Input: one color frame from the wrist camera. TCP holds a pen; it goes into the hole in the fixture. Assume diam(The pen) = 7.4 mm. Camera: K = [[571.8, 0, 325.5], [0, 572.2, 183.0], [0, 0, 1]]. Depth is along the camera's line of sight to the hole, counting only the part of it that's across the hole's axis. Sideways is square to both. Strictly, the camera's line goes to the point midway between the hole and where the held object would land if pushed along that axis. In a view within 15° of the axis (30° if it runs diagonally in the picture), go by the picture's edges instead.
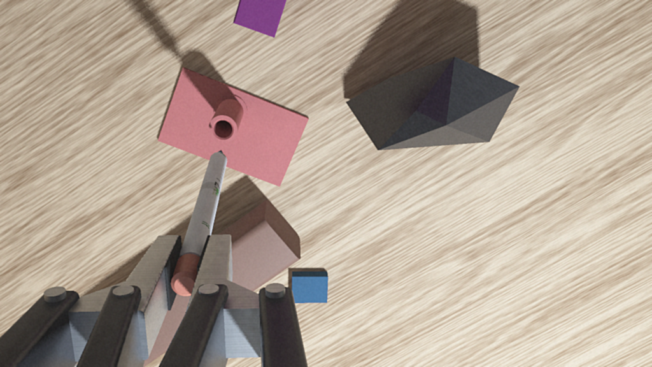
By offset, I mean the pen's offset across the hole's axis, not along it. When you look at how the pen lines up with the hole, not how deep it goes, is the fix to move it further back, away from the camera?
No
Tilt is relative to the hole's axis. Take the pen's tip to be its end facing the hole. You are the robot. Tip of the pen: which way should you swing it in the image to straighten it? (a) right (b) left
a
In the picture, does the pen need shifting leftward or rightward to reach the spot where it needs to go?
It needs shifting leftward.
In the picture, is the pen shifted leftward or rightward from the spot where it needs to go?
It's shifted rightward.
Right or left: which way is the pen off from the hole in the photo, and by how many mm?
Right, 3 mm
